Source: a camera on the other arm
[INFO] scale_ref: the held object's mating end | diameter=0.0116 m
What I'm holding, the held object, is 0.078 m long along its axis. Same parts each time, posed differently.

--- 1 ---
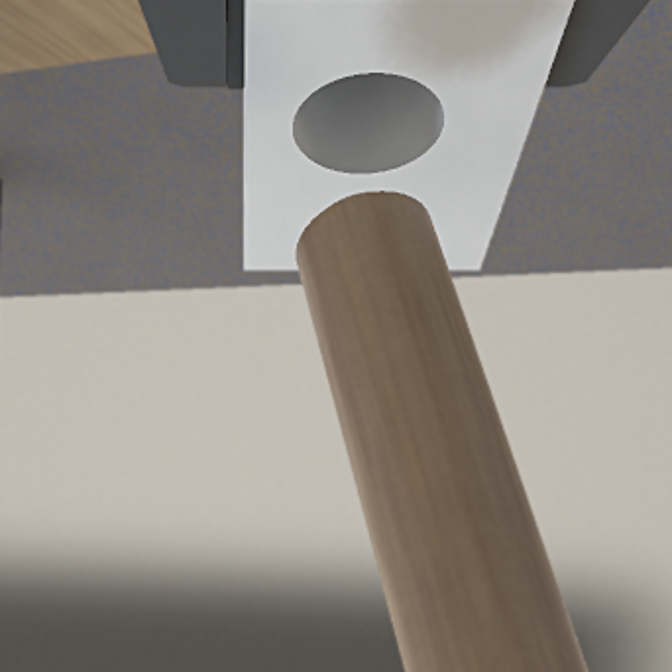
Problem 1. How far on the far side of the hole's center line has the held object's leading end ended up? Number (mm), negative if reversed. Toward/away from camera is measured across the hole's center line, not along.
1.1

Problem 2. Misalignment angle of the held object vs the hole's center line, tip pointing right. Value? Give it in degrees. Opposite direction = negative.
-11

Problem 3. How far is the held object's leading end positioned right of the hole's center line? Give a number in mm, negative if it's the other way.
-1.1

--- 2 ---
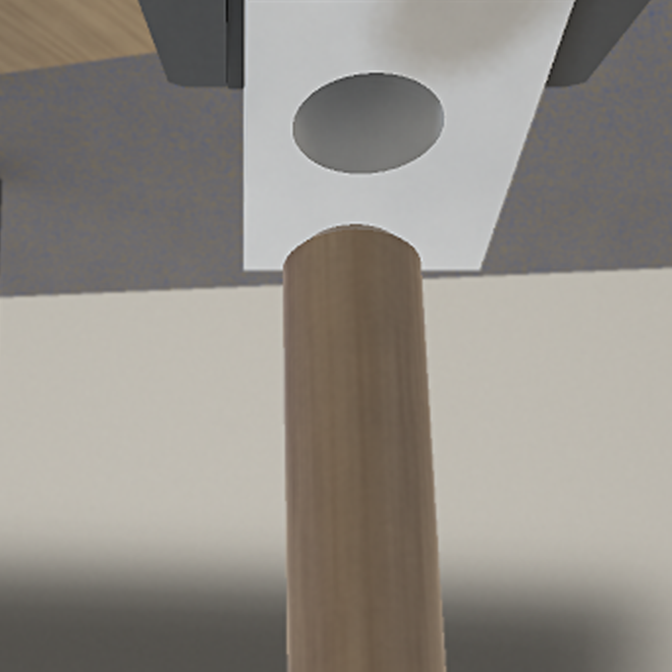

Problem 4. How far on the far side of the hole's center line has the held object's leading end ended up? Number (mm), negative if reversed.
2.4

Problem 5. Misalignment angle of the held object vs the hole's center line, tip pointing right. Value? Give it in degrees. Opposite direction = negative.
0

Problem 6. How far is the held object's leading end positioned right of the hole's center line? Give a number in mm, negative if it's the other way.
-1.9

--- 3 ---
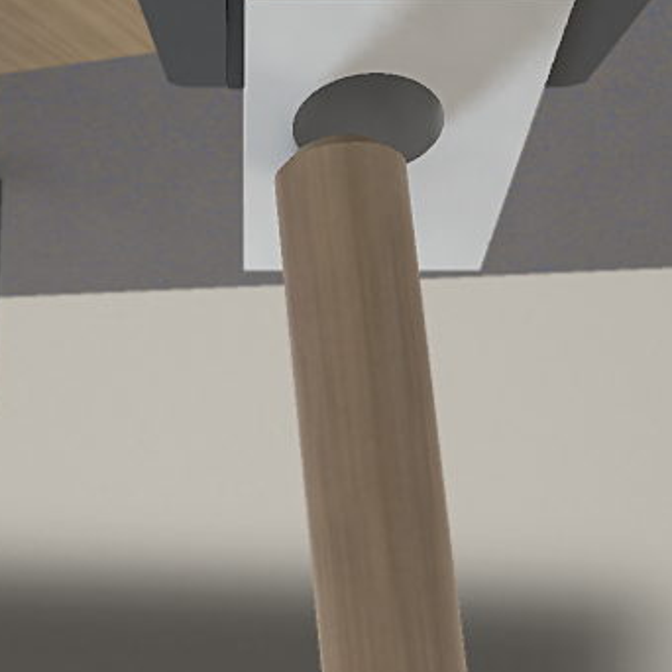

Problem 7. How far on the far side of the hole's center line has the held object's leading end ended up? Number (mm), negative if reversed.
2.7

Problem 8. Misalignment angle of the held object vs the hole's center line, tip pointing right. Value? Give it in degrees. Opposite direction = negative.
-4

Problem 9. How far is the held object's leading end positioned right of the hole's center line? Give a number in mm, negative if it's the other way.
-2.7

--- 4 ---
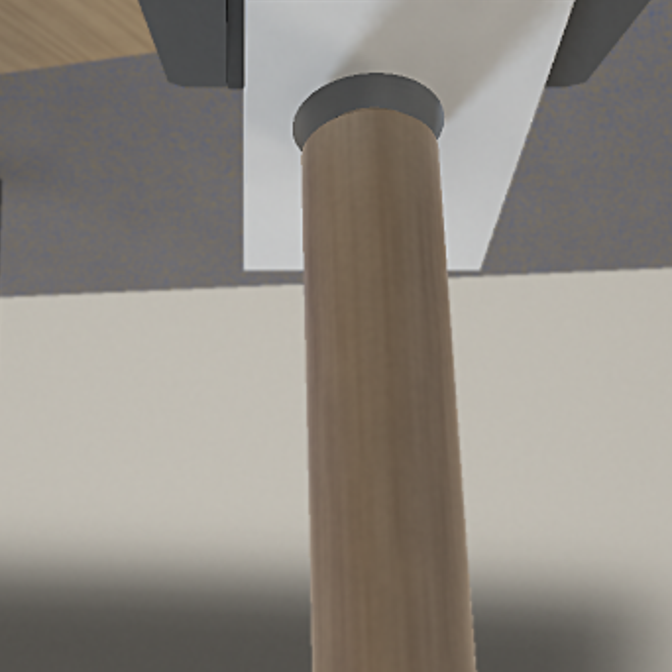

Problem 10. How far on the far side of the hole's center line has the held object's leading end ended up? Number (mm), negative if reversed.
0.0

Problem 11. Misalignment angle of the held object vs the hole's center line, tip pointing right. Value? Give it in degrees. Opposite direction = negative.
0

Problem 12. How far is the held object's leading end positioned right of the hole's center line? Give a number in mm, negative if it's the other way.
0.0

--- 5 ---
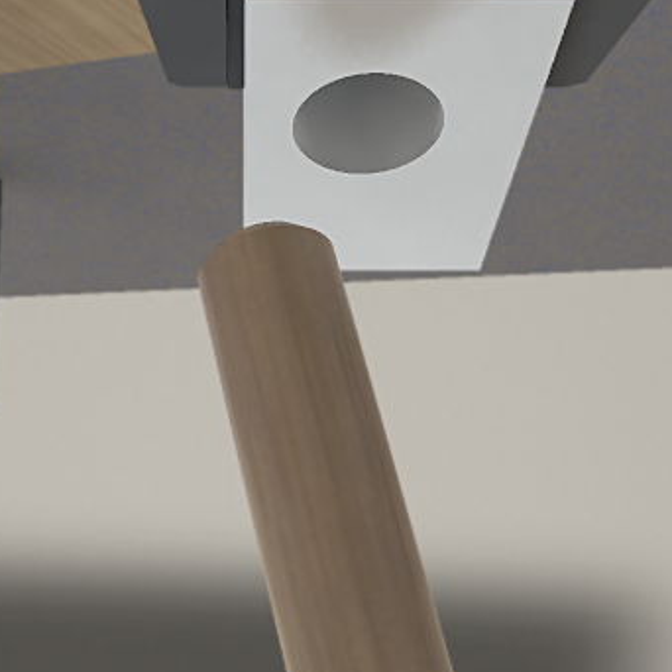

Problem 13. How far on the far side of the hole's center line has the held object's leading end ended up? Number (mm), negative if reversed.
0.5

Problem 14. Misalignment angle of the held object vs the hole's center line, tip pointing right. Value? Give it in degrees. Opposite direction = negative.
-12

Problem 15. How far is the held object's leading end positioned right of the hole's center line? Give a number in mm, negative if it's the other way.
-9.2

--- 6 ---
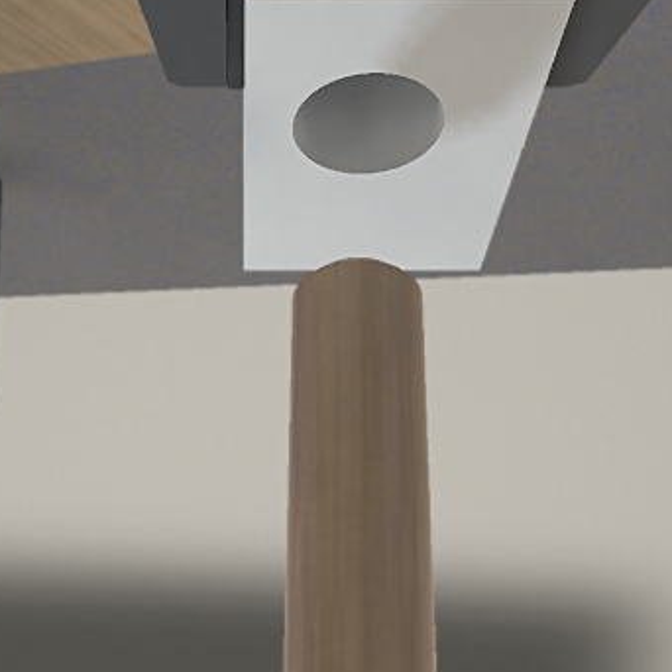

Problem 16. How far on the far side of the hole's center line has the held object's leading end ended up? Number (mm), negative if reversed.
8.9

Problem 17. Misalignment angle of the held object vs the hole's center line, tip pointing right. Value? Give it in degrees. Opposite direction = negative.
2

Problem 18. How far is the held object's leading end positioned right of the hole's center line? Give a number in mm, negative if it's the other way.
-1.6

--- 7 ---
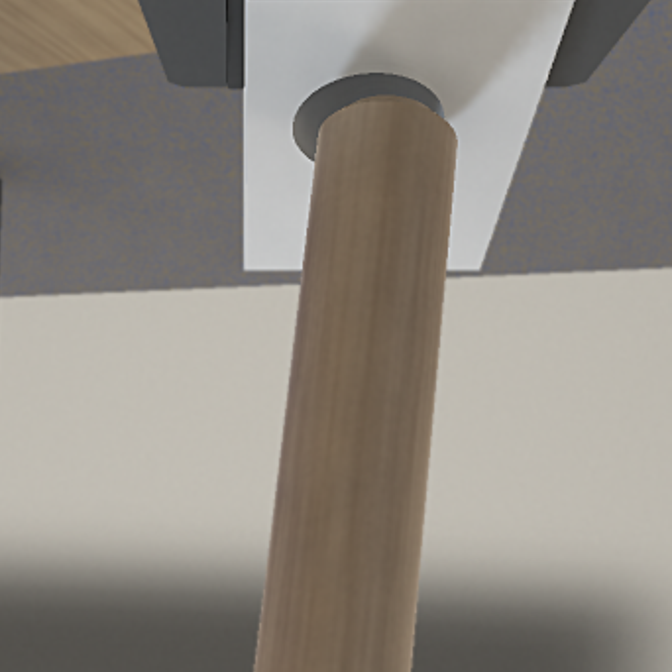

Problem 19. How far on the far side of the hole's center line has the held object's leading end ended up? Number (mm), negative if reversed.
-1.6

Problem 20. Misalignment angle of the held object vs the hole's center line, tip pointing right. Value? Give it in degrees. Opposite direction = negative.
8

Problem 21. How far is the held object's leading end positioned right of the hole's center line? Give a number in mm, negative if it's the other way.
1.8

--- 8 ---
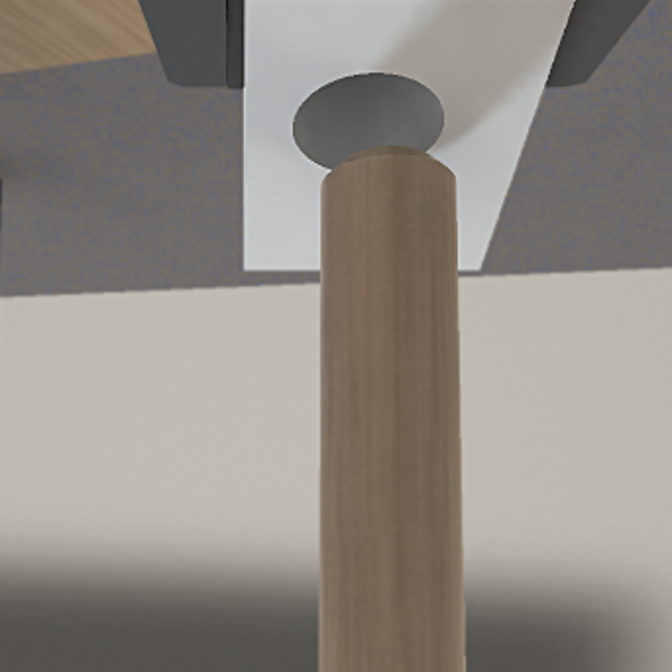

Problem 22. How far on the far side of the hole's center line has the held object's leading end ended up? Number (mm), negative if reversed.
2.1

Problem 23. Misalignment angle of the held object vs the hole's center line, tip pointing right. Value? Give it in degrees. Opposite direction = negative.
2

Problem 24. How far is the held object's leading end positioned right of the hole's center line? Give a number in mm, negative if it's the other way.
1.5
